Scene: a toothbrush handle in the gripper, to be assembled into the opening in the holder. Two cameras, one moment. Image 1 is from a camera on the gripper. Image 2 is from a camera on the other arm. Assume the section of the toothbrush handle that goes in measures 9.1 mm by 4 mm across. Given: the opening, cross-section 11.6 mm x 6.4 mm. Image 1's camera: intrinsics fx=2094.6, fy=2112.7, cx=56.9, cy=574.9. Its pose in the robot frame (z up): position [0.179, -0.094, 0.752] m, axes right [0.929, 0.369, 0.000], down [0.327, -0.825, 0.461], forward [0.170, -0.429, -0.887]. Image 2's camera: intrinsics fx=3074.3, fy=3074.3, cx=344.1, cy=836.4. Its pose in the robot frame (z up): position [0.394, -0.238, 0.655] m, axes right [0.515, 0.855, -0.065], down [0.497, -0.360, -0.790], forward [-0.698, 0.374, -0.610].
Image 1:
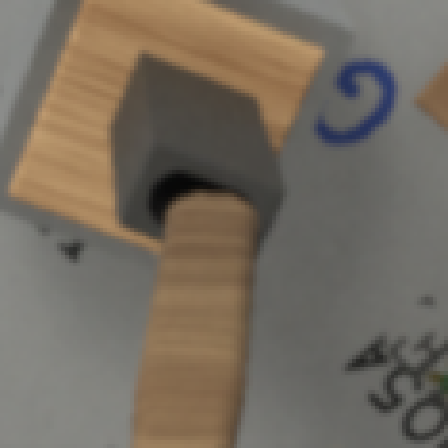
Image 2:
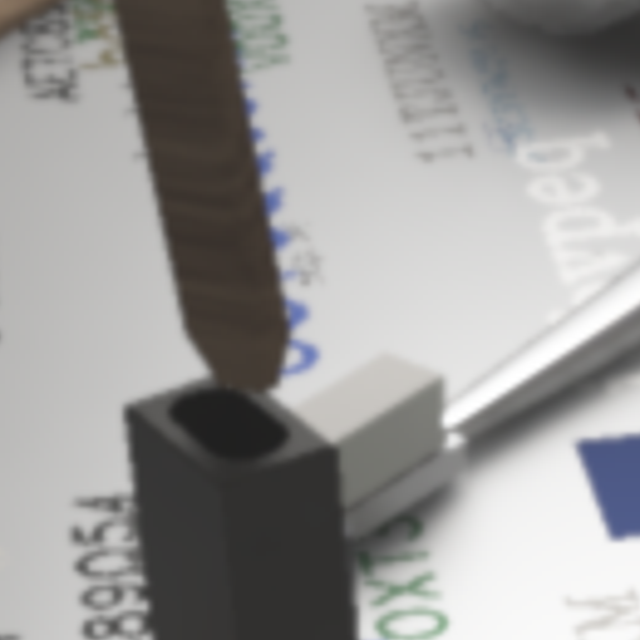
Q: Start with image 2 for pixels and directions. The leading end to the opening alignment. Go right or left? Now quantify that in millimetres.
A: 1.7 mm left

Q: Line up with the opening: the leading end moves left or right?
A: Left

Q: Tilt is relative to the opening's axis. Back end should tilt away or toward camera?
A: toward

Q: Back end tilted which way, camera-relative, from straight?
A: Away from the camera.

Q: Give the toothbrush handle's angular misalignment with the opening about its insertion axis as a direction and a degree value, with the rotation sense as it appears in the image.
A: anticlockwise 21.1 deg

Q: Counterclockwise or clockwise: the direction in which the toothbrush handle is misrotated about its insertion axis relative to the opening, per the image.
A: counterclockwise

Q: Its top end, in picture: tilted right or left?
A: left

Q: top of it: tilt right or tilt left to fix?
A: right

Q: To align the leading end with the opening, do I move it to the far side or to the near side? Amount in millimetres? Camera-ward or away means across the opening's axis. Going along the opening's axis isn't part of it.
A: 0.3 mm to the near side
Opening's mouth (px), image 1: (201, 209)
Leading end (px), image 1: (214, 205)
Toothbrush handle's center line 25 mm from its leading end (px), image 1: (202, 296)
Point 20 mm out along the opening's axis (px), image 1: (214, 275)
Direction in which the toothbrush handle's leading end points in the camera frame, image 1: [0.11, -0.48, 0.87]
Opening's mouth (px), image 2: (228, 423)
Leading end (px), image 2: (247, 381)
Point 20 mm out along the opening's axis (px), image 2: (203, 171)
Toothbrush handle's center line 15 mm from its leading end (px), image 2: (208, 190)
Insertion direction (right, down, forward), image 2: [0.06, 0.79, 0.61]
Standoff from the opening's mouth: 3.1 mm
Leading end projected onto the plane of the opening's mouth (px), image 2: (251, 418)
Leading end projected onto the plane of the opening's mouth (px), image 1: (212, 196)
